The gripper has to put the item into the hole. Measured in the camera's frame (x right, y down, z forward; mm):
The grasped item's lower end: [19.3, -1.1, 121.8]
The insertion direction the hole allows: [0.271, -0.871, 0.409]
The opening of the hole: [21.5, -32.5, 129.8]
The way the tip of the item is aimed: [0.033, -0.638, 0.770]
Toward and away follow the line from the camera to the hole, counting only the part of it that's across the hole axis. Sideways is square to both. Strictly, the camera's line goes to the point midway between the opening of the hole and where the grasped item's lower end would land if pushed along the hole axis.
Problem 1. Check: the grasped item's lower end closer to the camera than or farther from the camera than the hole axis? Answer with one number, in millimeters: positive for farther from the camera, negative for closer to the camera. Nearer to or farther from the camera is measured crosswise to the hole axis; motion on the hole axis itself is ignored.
6
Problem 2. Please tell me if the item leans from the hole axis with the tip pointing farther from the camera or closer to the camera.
farther
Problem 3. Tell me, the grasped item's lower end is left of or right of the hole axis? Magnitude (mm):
6 mm right
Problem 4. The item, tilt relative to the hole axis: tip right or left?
left
